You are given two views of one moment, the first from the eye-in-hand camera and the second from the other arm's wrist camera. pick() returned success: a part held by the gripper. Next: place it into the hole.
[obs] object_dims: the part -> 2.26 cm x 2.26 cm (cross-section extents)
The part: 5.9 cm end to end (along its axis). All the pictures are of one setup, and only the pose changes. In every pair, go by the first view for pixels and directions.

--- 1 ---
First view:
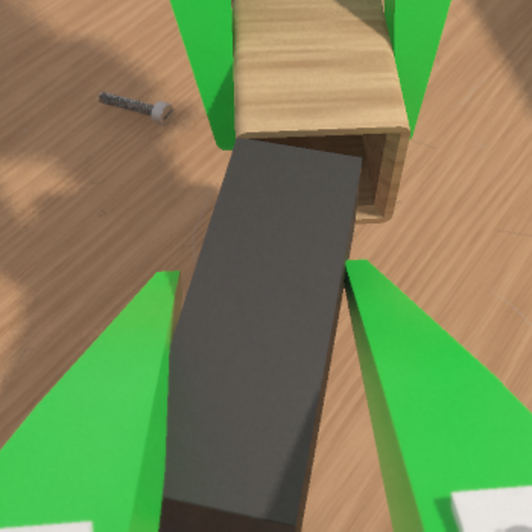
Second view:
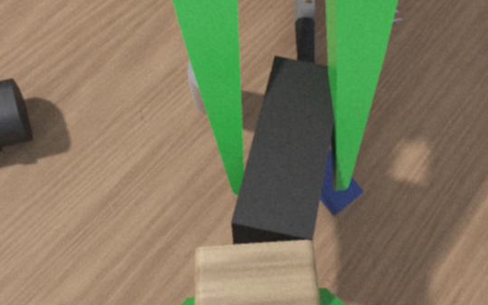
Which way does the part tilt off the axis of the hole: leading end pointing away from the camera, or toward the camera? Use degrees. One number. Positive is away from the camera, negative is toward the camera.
+1
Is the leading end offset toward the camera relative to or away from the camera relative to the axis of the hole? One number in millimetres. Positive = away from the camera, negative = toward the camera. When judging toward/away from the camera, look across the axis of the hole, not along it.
-4.5
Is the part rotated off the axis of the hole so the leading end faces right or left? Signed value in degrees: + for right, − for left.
+16
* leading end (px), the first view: [298, 183]
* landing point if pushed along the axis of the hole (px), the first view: [297, 169]

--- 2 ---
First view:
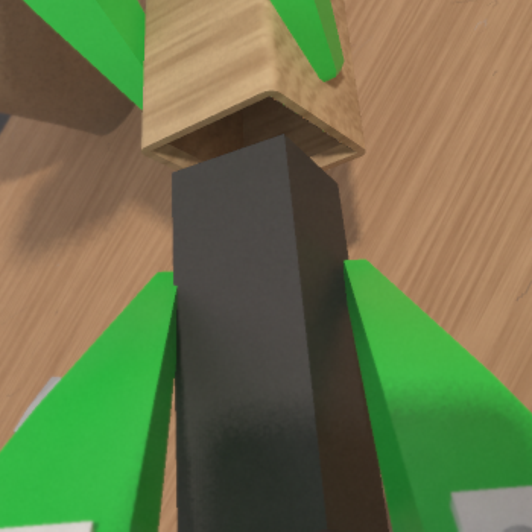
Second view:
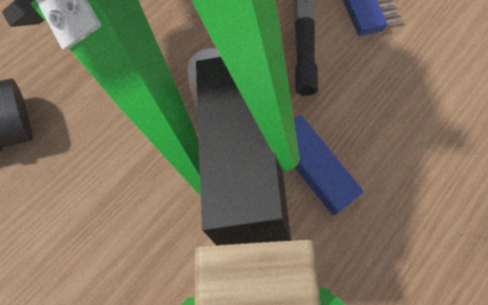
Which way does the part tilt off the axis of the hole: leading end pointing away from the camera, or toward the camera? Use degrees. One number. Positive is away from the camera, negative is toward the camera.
+1
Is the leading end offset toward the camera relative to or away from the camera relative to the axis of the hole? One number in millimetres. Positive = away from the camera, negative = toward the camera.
-2.3
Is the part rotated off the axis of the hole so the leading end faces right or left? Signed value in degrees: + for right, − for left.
-1
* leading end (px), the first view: [257, 177]
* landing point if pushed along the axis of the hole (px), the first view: [255, 146]

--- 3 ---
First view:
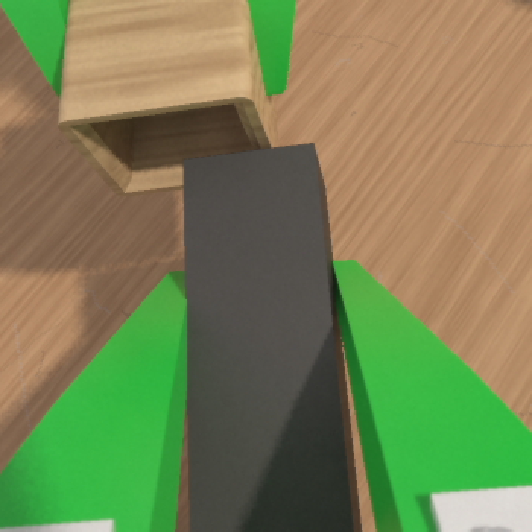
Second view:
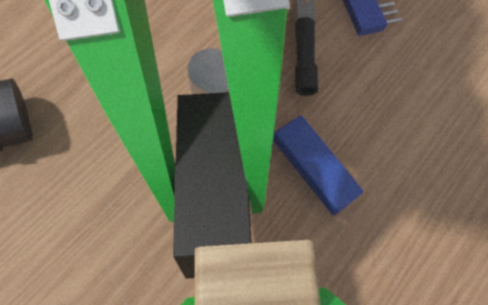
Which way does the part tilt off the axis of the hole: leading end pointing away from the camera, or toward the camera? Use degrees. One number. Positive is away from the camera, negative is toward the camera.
-3
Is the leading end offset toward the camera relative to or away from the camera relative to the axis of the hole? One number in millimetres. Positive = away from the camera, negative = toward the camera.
+7.0
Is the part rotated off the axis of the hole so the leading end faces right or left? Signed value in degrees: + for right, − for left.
-1
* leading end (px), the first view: [258, 174]
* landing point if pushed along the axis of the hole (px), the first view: [258, 165]

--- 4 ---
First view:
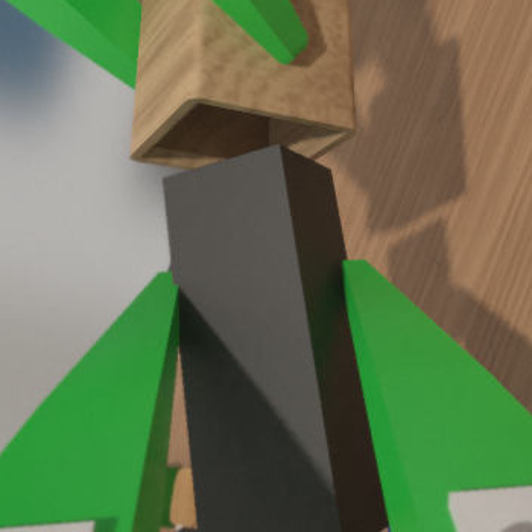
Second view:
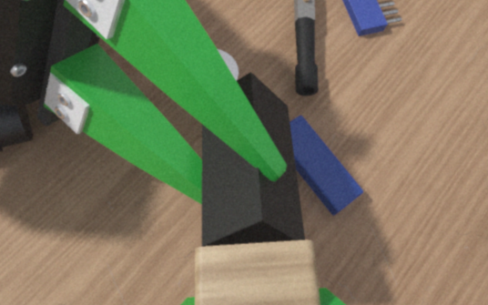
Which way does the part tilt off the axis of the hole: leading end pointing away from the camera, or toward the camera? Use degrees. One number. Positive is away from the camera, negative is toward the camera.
-4
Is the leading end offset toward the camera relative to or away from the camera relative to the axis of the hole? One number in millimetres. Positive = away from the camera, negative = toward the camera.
+1.0
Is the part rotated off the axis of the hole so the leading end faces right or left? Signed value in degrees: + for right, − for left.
-8
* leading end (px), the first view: [250, 173]
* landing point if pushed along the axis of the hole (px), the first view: [250, 148]

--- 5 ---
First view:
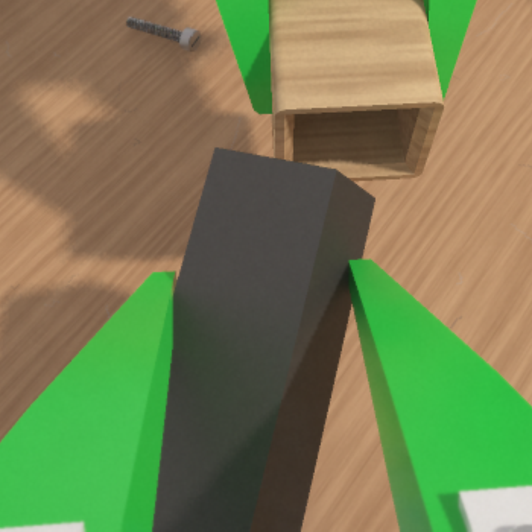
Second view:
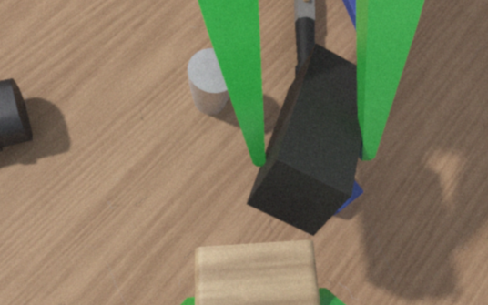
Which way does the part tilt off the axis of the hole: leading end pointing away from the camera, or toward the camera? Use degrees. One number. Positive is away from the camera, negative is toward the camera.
-17
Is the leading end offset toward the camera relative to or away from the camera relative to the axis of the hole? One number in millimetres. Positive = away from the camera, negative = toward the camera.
-15.4
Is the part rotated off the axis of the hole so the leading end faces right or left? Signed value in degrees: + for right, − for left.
+19
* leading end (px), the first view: [298, 173]
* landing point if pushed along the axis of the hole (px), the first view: [293, 113]

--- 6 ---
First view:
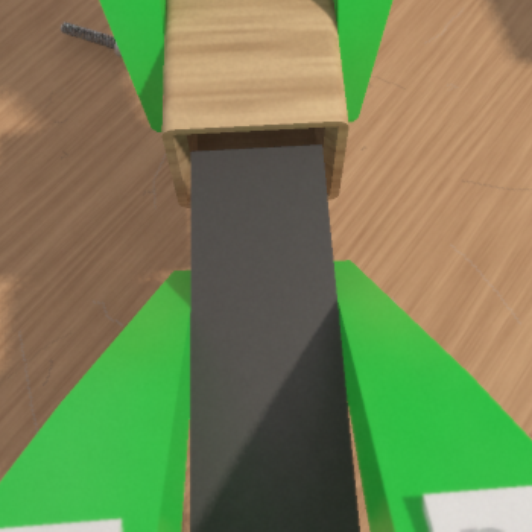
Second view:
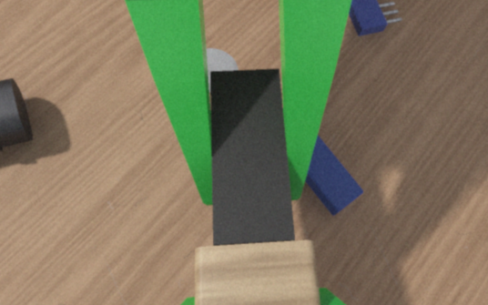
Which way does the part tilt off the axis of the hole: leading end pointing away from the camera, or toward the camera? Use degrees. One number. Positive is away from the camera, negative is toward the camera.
0
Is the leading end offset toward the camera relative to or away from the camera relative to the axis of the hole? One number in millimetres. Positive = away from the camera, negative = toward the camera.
0.0
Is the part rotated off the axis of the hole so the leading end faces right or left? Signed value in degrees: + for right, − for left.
0
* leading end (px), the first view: [258, 176]
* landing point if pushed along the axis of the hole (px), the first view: [257, 168]
